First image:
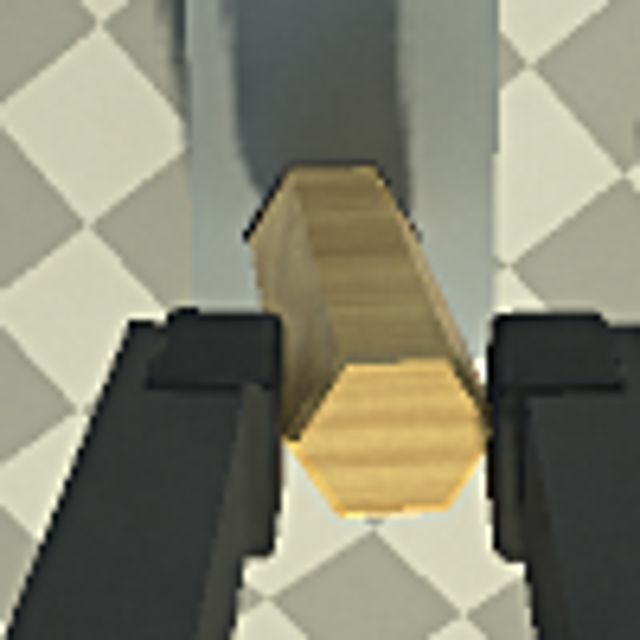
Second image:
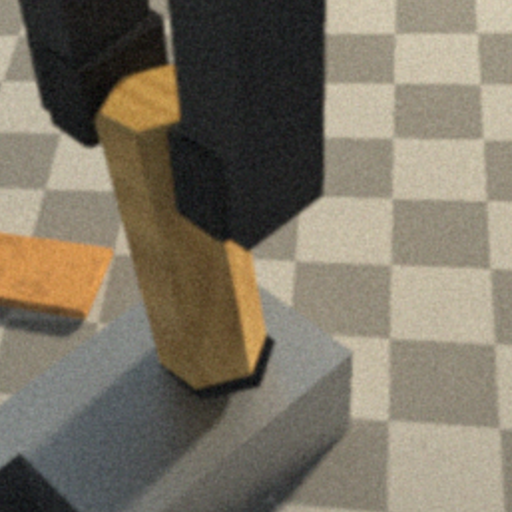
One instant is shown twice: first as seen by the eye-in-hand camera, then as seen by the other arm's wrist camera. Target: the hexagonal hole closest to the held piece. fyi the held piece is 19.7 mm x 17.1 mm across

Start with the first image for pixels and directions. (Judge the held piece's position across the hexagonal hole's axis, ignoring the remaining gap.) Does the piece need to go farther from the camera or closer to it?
Farther from the camera, by 0.9 mm.
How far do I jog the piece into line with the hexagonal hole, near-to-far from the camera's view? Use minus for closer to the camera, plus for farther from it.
+0.9 mm
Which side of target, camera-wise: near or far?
Near.
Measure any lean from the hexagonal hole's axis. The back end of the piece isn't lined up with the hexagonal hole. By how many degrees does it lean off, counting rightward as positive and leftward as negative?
+8°
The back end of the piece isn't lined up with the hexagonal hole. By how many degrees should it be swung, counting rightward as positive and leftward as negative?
-8°
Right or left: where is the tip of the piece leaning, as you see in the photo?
left
